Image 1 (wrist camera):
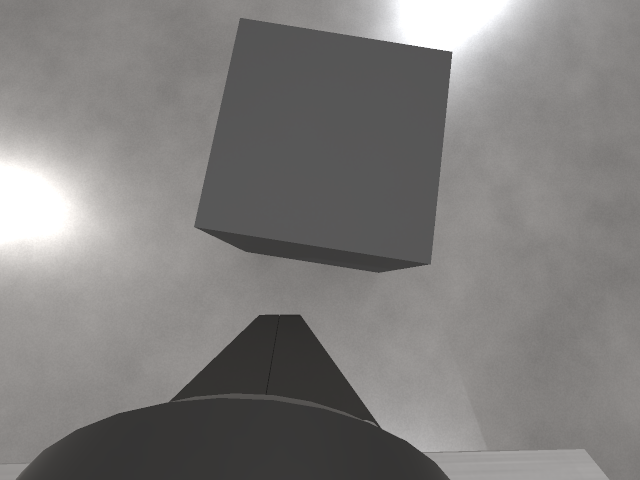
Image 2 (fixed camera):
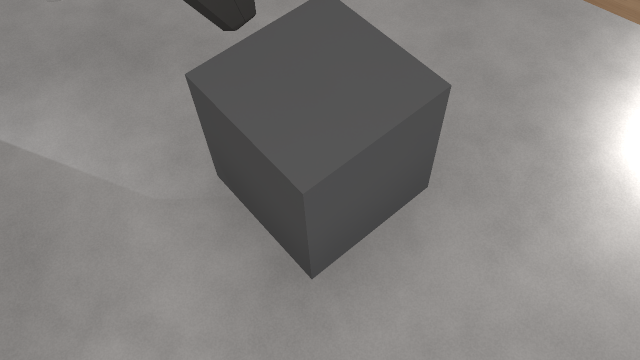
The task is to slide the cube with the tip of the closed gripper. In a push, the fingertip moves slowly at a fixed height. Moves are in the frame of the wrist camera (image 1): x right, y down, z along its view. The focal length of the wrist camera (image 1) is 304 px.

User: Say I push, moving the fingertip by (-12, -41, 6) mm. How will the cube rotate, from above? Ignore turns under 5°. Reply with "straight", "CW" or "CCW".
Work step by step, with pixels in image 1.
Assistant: The push goes from (280, 324) to (245, 195).
In image 1, it goes mostly up.
The center of mass is at (325, 174). Projected to the push's height, it's at (327, 159).
The push's line passes left of the center of mass.
Pushing up, left of the center of mass, turns it clockwise.
Answer: CW
